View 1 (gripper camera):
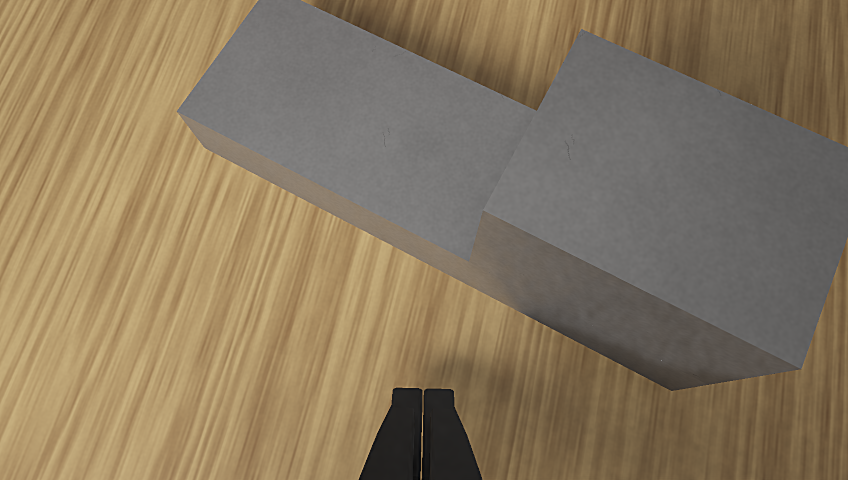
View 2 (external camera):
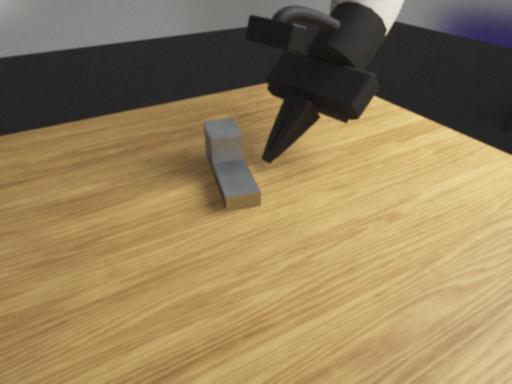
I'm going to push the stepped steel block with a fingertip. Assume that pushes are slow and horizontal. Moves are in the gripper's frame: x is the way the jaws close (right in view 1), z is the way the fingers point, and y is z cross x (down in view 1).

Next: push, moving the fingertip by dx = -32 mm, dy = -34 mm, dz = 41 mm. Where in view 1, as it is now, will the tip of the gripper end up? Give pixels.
(280, 139)

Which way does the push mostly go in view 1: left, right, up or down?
up

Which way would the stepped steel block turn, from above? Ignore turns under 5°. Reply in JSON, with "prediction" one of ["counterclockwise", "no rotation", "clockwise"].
{"prediction": "clockwise"}

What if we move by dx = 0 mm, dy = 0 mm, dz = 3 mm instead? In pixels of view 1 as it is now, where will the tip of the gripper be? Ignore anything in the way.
(423, 389)
